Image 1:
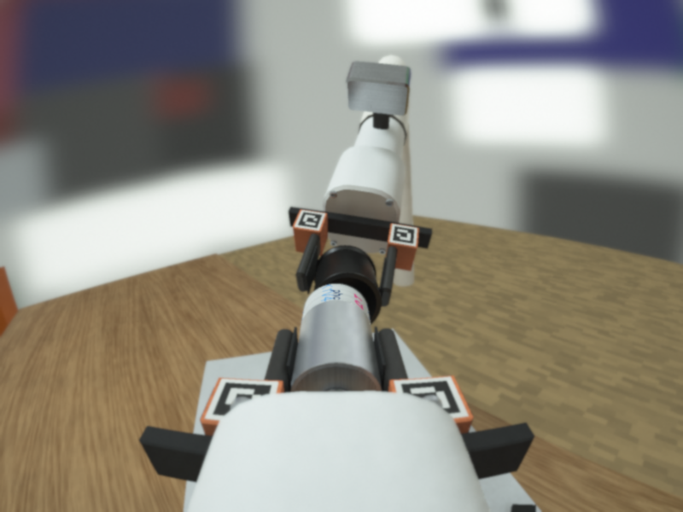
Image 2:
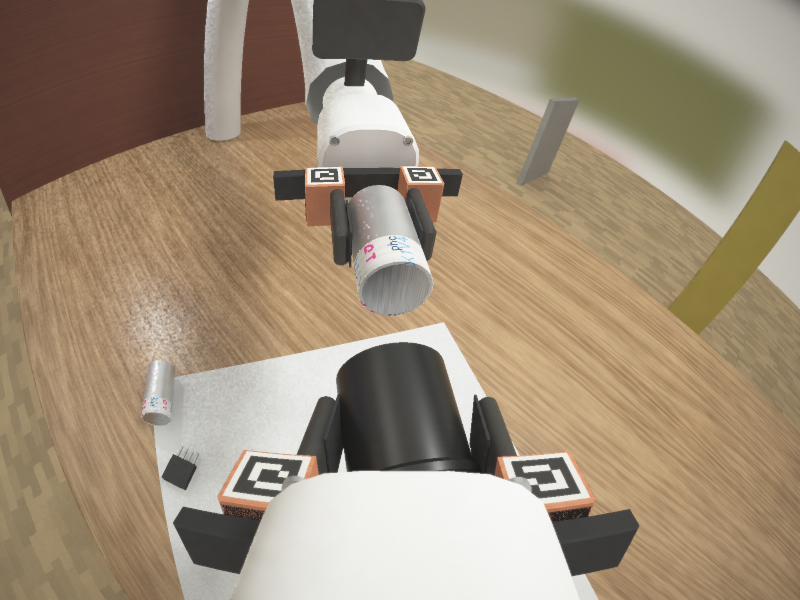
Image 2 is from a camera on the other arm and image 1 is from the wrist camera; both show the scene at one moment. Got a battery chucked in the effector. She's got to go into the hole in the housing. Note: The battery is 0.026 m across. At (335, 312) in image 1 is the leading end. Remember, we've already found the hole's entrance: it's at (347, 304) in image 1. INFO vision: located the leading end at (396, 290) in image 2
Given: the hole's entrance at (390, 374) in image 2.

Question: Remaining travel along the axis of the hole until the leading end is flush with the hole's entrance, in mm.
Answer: 26.8 mm
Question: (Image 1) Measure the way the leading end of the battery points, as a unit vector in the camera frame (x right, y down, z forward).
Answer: [-0.02, -0.34, 0.94]
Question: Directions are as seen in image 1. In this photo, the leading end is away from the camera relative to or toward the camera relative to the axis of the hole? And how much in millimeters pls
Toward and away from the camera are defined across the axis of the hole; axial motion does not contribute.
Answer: 10.2 mm toward
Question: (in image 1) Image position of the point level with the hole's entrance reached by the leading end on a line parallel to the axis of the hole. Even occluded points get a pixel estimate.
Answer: (335, 286)
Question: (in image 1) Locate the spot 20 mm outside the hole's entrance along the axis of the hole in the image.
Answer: (348, 325)
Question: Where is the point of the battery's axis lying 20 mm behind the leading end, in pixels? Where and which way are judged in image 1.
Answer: (336, 340)
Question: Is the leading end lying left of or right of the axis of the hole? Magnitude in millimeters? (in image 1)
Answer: 5.2 mm left
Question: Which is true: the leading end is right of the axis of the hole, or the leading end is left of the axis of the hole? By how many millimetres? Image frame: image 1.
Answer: 5.2 mm left
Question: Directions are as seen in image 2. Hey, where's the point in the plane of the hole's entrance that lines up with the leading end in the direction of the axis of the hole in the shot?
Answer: (412, 354)
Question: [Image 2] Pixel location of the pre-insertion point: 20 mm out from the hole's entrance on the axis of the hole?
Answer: (380, 326)
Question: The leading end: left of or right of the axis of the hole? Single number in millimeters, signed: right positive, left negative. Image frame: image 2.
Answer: 7.7
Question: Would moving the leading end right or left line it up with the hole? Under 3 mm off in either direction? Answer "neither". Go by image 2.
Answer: left
